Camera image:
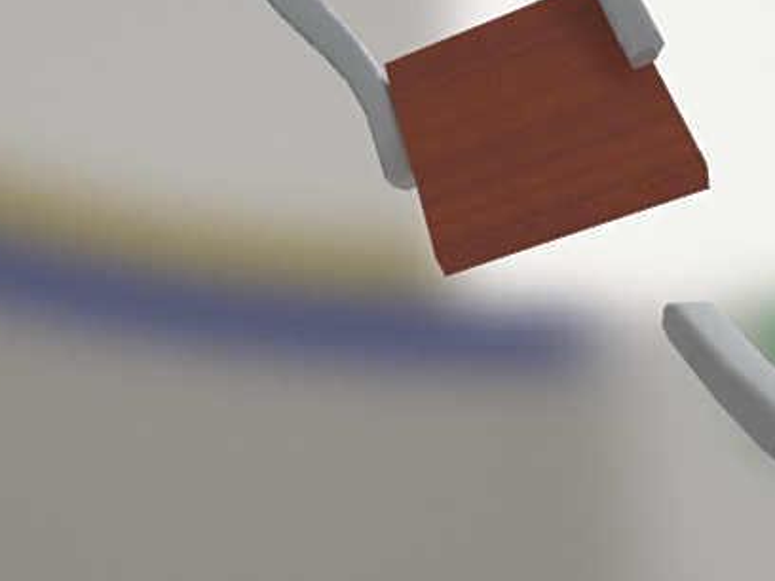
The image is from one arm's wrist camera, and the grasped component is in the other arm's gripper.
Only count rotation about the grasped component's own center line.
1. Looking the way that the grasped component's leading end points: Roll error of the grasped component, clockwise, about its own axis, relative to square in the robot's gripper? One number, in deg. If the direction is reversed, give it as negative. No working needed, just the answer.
-12.1
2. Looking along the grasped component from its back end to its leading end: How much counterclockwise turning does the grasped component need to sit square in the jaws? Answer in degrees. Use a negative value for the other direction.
-12.1
